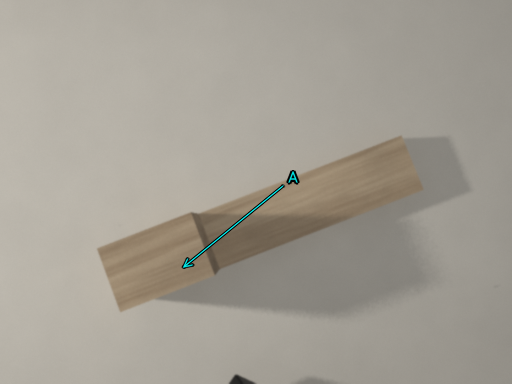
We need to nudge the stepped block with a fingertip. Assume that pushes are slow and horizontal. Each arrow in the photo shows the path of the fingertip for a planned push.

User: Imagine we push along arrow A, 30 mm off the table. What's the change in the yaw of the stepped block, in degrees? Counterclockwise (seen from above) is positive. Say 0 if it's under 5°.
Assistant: 0
